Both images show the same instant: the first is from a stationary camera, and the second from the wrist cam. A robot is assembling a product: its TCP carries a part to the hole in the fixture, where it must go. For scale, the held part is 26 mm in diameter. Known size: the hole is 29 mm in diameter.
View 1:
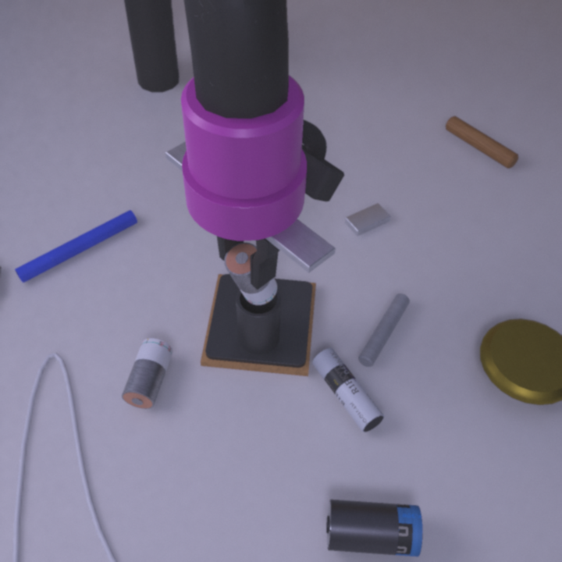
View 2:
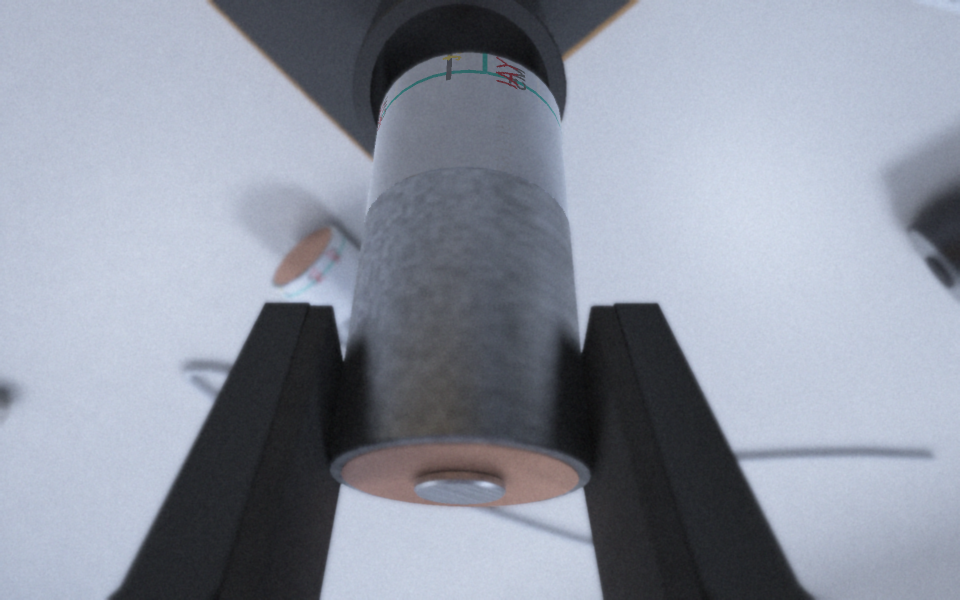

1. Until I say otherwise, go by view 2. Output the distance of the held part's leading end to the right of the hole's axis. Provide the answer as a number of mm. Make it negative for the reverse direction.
+1
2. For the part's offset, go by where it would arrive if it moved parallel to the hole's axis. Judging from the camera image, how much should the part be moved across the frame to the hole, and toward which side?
1 mm toward the left
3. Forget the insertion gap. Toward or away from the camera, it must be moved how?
Away from the camera
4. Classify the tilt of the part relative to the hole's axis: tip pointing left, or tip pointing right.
right
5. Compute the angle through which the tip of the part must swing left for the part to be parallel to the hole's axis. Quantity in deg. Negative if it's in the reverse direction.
+2
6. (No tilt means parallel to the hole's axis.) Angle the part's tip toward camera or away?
away
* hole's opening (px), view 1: (258, 298)
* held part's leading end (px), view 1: (260, 289)
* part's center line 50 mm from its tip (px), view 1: (242, 258)
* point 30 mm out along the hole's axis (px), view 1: (258, 274)
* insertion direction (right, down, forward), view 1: [-0.03, 0.62, 0.79]
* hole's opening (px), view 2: (459, 102)
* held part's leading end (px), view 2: (469, 130)
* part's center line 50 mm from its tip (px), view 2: (460, 481)
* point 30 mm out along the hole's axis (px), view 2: (458, 196)
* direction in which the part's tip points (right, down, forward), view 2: [0.02, -0.86, 0.52]
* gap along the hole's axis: 13 mm
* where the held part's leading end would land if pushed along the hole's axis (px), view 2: (469, 98)
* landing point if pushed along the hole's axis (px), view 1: (260, 299)
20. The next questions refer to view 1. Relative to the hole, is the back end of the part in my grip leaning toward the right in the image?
No
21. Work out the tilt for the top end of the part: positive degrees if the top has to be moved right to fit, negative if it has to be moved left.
+14°
